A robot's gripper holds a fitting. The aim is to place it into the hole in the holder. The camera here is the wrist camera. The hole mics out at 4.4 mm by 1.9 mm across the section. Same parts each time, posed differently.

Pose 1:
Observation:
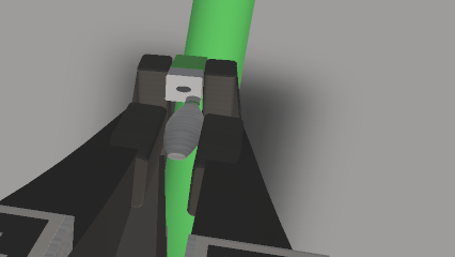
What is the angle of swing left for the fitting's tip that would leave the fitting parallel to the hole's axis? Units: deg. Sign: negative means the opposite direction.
0
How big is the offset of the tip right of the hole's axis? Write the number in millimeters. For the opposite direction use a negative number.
+3.6
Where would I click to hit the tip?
(193, 98)
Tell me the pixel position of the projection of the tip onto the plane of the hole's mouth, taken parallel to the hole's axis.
(195, 90)

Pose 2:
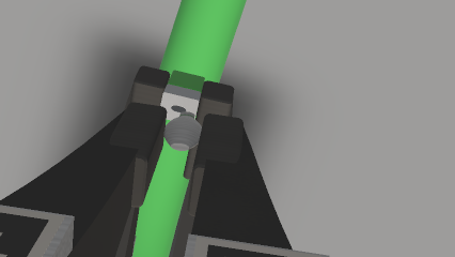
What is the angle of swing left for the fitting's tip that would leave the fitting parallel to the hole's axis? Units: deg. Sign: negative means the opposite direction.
0
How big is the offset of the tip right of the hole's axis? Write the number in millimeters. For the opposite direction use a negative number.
+3.0
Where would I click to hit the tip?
(187, 114)
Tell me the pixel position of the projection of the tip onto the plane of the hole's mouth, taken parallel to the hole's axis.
(188, 111)

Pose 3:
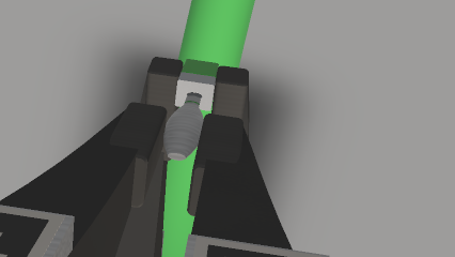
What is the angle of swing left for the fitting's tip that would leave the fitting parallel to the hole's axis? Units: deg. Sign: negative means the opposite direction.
0
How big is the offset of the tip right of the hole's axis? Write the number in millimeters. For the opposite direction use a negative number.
0.0
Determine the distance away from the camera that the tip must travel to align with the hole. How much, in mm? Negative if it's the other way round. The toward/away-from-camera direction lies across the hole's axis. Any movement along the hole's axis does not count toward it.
0.0
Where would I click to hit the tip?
(193, 98)
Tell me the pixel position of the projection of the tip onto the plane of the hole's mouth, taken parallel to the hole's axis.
(194, 95)

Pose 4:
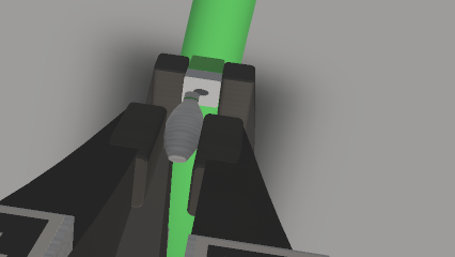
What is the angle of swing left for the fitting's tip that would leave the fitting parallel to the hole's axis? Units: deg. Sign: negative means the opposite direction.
-1
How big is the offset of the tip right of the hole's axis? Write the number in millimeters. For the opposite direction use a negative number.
-2.2
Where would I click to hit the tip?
(192, 93)
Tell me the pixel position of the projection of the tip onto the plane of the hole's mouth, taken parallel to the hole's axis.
(193, 91)

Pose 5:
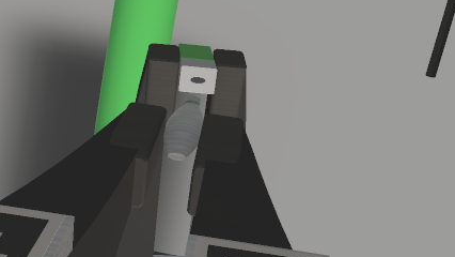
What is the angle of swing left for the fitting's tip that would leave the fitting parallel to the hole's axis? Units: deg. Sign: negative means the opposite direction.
+8
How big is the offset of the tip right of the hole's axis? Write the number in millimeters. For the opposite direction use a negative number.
-2.2
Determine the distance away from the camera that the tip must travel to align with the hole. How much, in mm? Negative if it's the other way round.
-2.2
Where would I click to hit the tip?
(193, 98)
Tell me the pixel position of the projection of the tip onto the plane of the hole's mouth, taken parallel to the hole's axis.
(191, 88)

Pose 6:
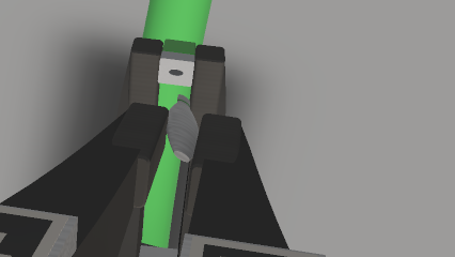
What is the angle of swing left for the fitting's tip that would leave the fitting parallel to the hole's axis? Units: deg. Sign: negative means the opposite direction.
-1
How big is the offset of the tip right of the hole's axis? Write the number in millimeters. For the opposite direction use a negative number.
+3.4
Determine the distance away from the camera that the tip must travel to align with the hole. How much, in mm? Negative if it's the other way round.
-1.7
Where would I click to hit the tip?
(184, 98)
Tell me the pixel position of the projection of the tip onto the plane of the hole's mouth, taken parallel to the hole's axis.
(186, 79)

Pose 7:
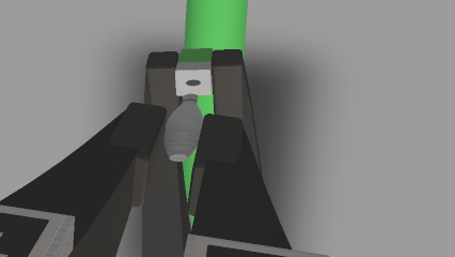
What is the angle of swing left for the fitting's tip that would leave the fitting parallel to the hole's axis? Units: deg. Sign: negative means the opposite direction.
0
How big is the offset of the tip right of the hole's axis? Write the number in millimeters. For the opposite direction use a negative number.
0.0
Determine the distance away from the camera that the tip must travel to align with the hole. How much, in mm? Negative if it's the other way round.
0.0
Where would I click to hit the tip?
(190, 96)
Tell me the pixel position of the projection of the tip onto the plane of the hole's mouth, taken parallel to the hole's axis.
(193, 82)

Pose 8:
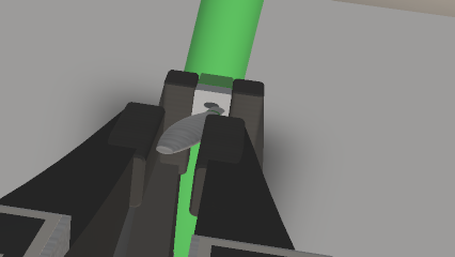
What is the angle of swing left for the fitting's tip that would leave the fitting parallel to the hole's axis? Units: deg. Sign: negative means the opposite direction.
+15
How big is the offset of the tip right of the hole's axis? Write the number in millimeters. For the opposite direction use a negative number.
+2.1
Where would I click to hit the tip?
(217, 109)
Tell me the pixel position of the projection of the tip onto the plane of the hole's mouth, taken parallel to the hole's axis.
(218, 106)
